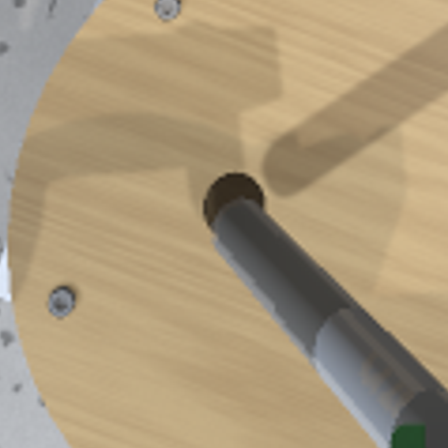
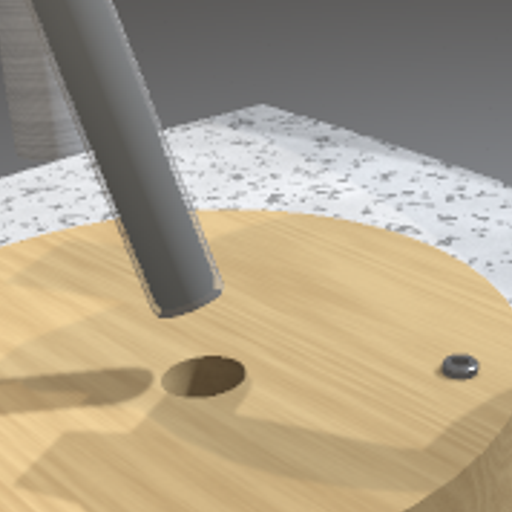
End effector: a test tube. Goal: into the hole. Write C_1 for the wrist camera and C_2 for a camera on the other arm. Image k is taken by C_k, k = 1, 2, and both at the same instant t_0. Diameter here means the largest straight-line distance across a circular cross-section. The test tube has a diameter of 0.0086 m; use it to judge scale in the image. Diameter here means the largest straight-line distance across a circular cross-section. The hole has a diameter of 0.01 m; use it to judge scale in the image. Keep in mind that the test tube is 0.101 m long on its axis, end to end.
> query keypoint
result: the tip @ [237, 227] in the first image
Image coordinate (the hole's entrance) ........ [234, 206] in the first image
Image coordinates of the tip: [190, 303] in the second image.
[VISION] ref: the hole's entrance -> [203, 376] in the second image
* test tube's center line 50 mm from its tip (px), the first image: [347, 347]
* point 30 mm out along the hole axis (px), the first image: [224, 273]
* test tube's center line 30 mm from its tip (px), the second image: [90, 56]
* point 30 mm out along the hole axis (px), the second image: [174, 127]
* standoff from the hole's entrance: 9.0 mm
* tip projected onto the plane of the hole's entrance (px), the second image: [199, 373]
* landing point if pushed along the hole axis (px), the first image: [240, 209]
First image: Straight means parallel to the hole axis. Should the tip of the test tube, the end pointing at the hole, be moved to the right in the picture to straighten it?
Yes
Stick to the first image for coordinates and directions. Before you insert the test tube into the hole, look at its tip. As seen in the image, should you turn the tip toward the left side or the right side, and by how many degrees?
The right side, 17.7 degrees
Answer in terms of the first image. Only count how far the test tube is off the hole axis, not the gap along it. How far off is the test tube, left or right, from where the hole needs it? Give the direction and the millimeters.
1.0 mm right
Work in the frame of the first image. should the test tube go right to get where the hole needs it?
no
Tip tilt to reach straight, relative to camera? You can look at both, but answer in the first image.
3.5° toward the camera.
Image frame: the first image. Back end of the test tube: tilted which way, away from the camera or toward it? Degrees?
Toward the camera, 3.5°
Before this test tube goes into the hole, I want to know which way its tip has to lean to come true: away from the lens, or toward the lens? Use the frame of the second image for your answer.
Away from the lens
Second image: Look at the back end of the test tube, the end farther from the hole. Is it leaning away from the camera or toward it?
Away
